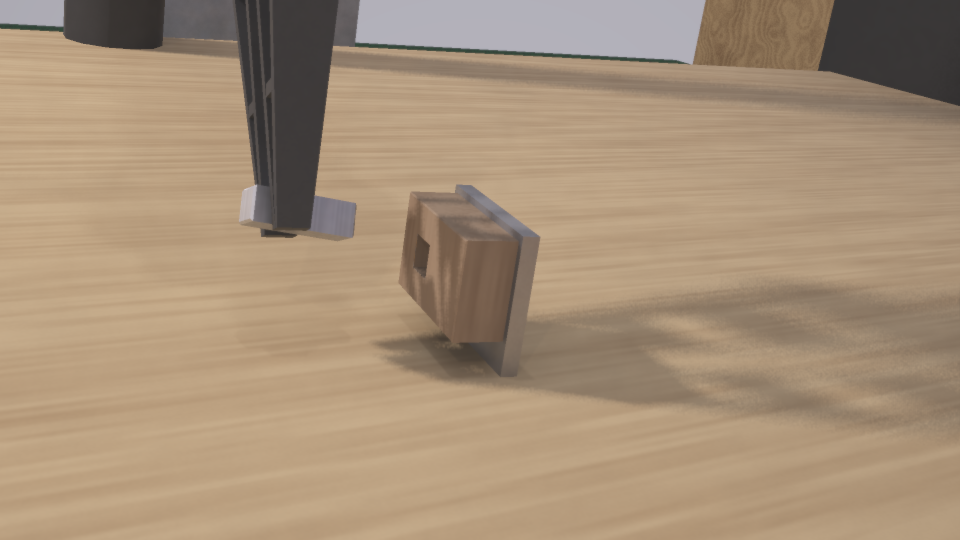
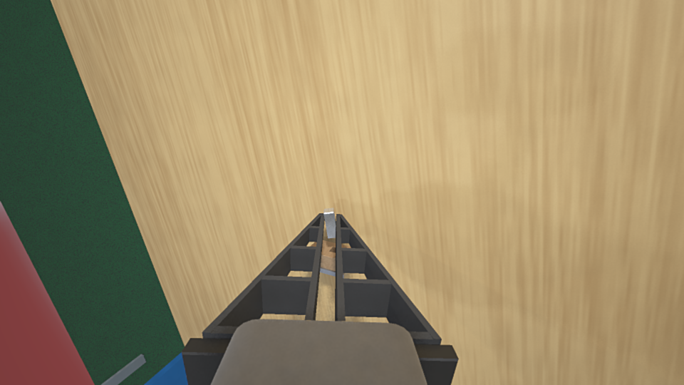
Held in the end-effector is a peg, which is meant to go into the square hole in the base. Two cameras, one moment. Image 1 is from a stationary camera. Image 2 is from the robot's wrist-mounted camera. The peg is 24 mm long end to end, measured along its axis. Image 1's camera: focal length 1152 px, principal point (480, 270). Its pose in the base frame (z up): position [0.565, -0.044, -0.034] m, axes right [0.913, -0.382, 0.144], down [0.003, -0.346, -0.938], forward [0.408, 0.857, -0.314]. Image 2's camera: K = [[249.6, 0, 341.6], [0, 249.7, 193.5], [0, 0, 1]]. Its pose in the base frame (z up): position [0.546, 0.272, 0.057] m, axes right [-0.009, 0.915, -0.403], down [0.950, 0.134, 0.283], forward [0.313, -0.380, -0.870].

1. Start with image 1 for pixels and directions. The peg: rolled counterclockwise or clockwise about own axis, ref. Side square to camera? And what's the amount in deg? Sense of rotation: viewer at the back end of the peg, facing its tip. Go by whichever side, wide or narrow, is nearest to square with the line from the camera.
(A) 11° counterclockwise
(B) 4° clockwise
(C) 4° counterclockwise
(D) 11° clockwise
A
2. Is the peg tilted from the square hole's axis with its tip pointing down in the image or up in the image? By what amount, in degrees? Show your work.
Tip at (348, 222)
20 mm back along its center line: (264, 207)
If it were straight, that would be at (259, 220)
The difference has a component of 13.0 px up in the image
At about 4.65 px/mm, that's 13.0 / 4.65 = 2.8 mm
Its back end leans asin(2.8 / 20) = 8° that way, so its tip points down in the image
Answer: down, 8°
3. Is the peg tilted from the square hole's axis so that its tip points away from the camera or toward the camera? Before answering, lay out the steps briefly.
Tip at (348, 222)
20 mm back along its center line: (264, 207)
If it were straight, that would be at (259, 220)
The difference has a component of 2.5 px toward the camera
At about 1.1 px/mm, that's 2.5 / 1.1 = 2.3 mm
Its back end leans asin(2.3 / 20) = 7° that way, so its tip points away from the camera
Answer: away
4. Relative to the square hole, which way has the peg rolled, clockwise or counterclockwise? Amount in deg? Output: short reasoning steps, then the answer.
Across its tip, its midline runs from (347, 237) to (350, 207)
Matched to the square hole, that would run from (344, 236) to (352, 208)
So it's rolled about 25° counterclockwise
Answer: counterclockwise, 25°
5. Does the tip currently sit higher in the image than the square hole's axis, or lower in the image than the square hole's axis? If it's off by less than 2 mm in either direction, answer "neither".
higher
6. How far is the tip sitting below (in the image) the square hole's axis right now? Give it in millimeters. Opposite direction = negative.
-7.4
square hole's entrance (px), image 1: (421, 256)
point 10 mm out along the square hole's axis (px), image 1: (380, 256)
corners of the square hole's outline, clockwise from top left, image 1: (417, 233), (429, 245), (425, 279), (413, 267)
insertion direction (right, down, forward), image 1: [0.91, 0.00, 0.41]
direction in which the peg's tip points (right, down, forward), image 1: [0.85, 0.14, 0.51]
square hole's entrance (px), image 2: (335, 250)
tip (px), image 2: (332, 235)
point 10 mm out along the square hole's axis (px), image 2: (335, 239)
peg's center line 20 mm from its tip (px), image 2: (329, 214)
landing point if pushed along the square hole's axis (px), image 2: (332, 254)
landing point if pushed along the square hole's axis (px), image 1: (423, 224)
